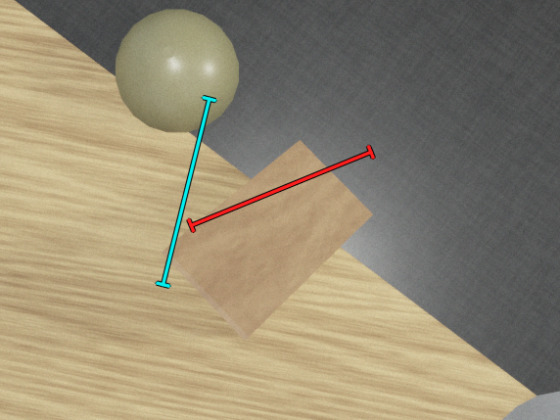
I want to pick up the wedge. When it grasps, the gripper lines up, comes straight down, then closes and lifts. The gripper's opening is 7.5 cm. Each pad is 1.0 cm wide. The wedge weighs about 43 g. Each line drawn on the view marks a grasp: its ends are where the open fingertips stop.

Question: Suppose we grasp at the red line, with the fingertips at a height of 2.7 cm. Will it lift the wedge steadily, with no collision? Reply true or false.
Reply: false
